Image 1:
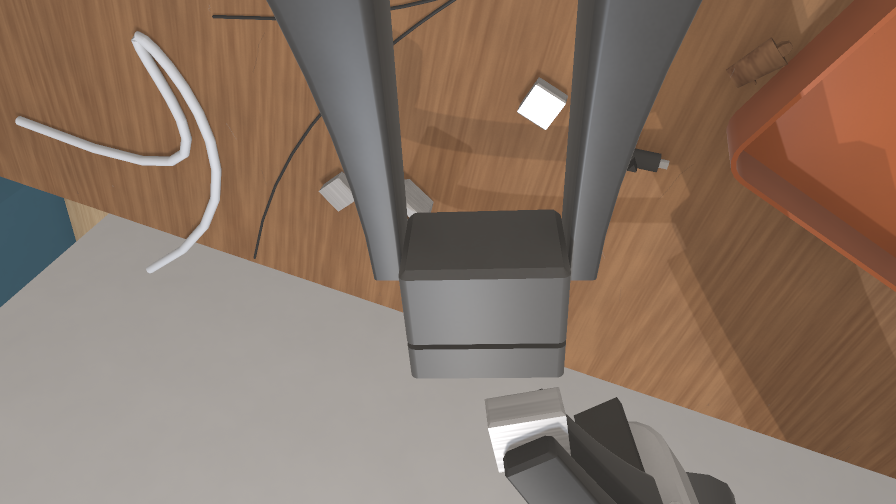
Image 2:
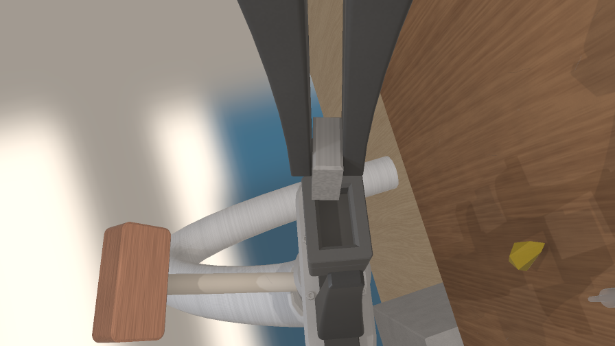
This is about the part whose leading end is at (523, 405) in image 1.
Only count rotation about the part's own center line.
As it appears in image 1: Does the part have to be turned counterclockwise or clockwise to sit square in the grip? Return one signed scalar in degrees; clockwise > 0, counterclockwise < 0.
0
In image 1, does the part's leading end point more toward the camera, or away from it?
Toward
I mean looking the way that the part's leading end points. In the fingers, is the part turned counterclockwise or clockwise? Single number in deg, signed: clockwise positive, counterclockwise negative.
0
